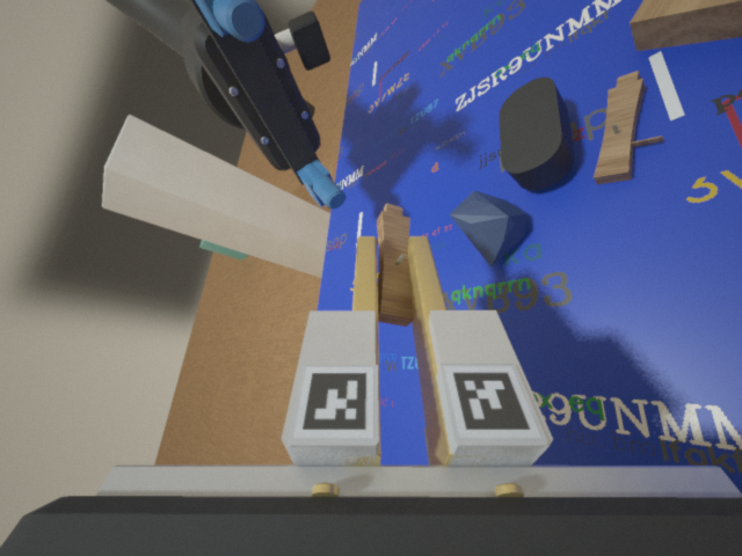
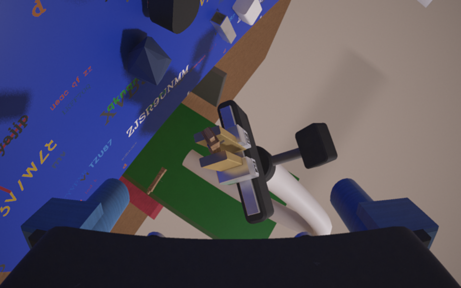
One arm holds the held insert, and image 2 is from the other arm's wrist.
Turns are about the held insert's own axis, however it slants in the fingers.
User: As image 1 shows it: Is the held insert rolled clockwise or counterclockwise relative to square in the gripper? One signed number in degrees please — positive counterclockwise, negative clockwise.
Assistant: -19
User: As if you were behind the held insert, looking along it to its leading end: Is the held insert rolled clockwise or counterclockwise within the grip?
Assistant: clockwise
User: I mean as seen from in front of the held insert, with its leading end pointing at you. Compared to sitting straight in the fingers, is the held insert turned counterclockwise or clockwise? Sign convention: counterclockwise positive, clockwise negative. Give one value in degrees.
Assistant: 19
